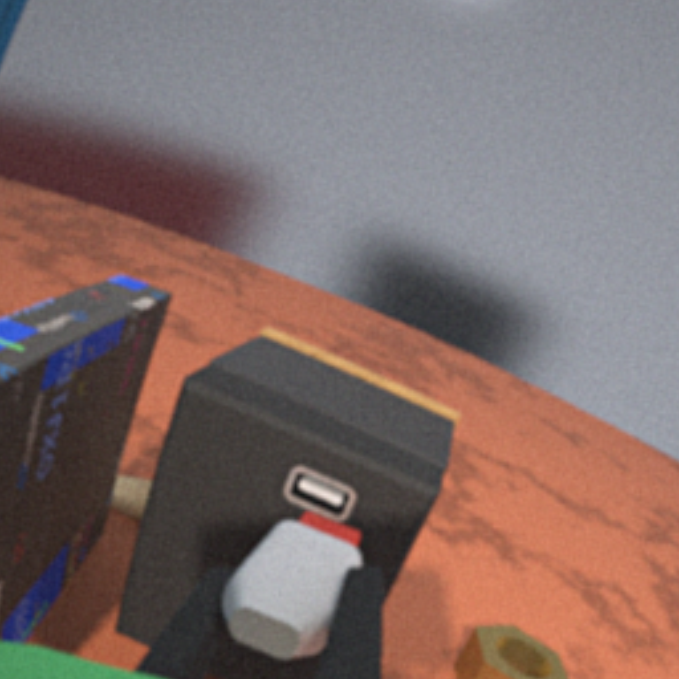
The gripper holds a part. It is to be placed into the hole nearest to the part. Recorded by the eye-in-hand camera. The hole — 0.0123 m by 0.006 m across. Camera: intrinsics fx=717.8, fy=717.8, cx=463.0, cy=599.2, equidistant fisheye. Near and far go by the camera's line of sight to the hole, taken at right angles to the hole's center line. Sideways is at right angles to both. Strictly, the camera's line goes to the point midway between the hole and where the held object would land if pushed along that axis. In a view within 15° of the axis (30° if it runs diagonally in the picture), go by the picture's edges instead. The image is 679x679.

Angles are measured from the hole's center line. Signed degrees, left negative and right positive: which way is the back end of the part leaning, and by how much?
-3°
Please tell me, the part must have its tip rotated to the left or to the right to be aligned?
To the left.
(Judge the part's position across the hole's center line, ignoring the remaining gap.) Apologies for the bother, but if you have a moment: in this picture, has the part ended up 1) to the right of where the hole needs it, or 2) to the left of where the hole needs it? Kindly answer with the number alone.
1
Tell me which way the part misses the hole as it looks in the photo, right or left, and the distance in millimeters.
Right, 5.5 millimeters
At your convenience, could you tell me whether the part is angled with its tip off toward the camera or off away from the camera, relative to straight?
Away
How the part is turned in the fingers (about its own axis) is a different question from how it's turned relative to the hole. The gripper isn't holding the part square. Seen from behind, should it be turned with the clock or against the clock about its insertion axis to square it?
It should be turned against the clock.
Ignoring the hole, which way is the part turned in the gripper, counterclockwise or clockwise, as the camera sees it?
It's turned clockwise in the gripper.
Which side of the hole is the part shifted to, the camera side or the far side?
The far side, 1.0 mm.
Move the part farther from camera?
No
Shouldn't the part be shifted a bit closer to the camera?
Yes
